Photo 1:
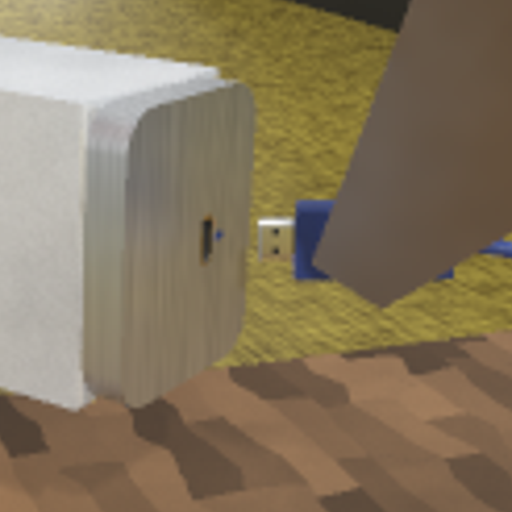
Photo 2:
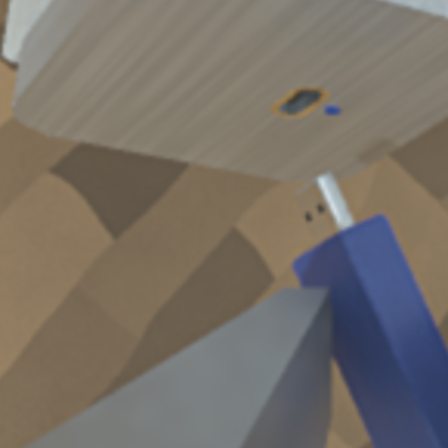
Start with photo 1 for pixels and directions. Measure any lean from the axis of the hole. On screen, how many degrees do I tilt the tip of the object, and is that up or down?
11°, up
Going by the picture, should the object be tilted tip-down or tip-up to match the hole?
tip-up
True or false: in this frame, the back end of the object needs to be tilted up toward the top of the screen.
False
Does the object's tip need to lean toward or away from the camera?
It needs to lean away from the camera.
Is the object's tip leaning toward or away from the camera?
It's leaning toward the camera.
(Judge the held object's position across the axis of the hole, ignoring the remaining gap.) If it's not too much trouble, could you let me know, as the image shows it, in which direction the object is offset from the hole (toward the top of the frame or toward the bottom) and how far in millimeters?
Toward the top of the frame, 2.3 mm
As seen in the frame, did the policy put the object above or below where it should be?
Above
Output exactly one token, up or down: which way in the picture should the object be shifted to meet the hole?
down
